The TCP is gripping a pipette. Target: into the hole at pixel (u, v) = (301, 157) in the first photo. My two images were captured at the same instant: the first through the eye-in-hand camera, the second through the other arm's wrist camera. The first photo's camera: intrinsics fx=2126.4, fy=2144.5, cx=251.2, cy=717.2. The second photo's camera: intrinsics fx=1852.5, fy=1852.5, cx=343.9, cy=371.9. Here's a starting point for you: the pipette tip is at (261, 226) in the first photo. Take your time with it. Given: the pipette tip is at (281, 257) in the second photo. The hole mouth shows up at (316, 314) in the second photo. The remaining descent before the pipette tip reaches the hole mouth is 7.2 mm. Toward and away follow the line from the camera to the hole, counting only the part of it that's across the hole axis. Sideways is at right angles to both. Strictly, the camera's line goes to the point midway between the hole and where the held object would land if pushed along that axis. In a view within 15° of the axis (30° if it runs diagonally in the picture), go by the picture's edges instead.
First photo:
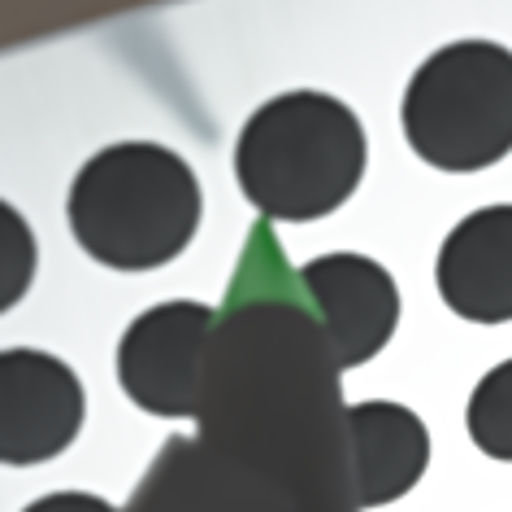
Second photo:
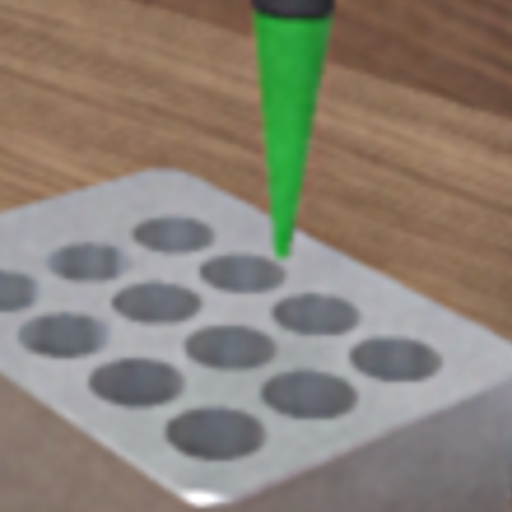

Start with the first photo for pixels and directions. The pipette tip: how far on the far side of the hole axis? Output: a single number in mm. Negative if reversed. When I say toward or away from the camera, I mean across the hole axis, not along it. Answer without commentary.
1.1

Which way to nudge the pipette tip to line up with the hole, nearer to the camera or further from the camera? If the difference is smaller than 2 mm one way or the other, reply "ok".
ok

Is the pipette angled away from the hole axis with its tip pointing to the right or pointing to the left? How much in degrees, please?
Right, 6 degrees

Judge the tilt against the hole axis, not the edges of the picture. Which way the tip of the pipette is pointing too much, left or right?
It points too much to the right.

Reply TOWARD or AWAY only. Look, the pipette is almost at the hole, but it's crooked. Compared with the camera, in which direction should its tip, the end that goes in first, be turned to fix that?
TOWARD

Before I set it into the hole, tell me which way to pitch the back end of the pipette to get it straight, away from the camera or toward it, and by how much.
Away from the camera by 7°
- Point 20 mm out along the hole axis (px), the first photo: (343, 243)
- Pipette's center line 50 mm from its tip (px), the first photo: (273, 464)
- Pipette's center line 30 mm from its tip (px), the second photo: (292, 35)
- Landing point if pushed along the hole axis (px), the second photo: (279, 303)
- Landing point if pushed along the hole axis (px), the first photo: (248, 196)
